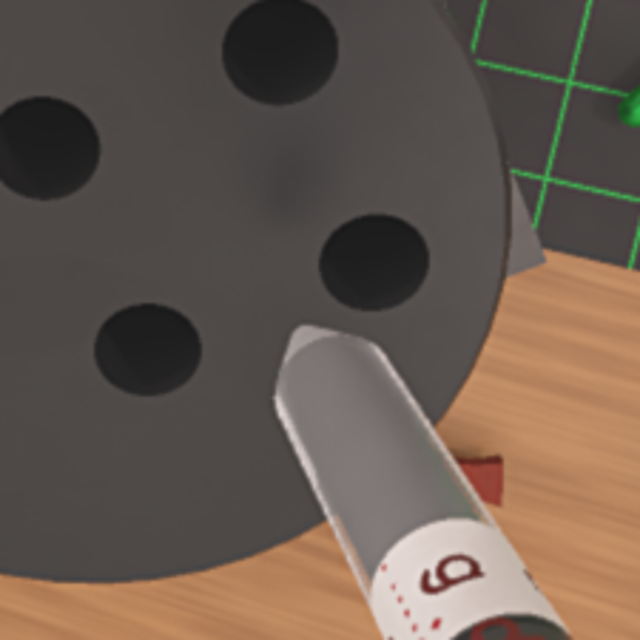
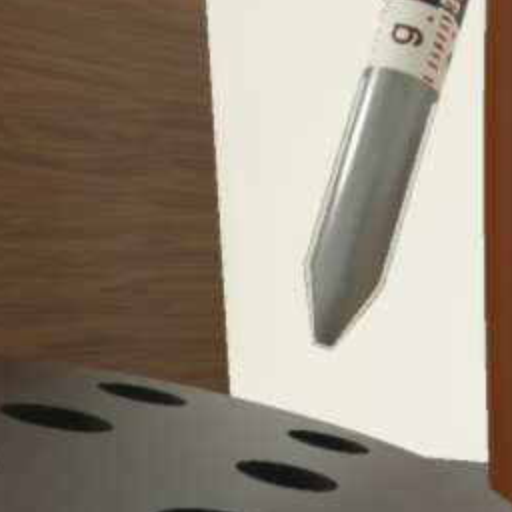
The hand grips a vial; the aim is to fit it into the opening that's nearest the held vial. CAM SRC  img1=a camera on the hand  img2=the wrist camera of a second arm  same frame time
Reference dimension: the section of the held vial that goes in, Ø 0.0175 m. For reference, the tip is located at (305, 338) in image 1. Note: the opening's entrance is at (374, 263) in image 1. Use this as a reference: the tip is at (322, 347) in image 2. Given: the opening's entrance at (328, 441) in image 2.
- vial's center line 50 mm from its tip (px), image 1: (415, 533)
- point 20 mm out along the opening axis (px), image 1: (393, 325)
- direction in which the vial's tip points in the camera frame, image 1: [-0.16, -0.27, 0.95]
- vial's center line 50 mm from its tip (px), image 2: (388, 127)
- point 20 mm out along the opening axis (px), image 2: (351, 356)
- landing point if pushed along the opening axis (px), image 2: (296, 445)
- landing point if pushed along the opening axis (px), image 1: (291, 269)

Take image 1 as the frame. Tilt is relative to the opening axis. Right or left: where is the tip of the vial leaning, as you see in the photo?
left

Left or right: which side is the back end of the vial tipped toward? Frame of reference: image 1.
Right

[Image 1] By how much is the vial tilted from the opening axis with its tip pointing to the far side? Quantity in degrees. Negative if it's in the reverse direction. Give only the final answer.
+1.3
